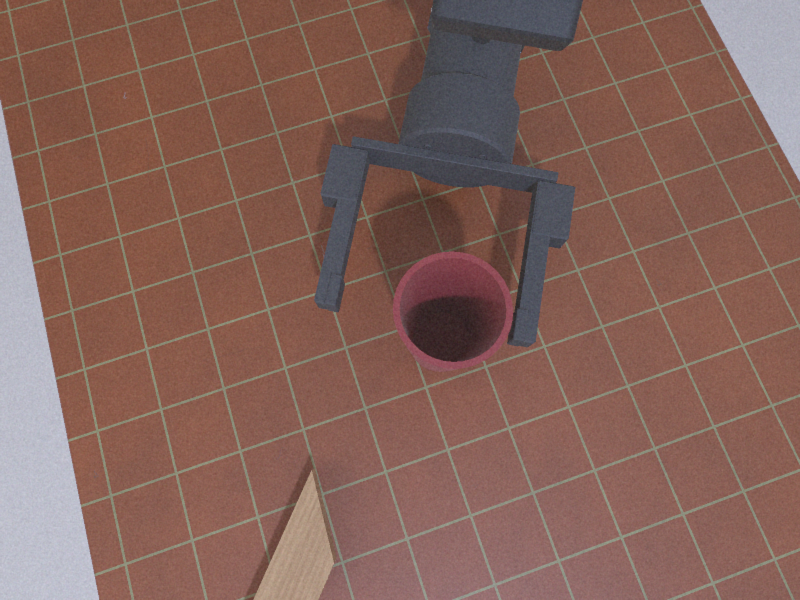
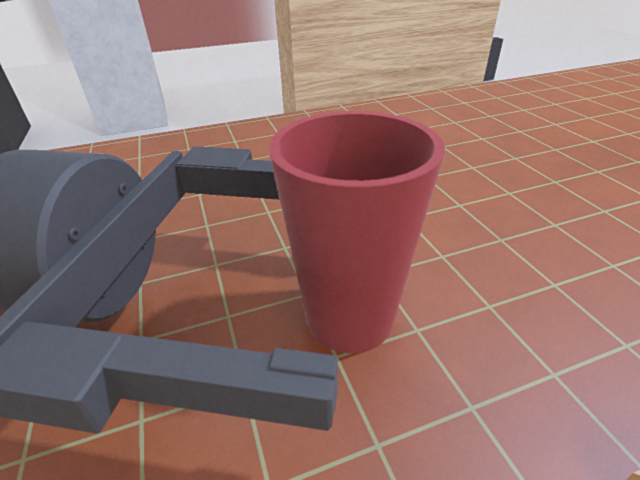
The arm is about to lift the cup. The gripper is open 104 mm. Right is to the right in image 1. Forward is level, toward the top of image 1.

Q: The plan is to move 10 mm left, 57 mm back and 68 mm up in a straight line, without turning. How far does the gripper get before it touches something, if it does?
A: All the way
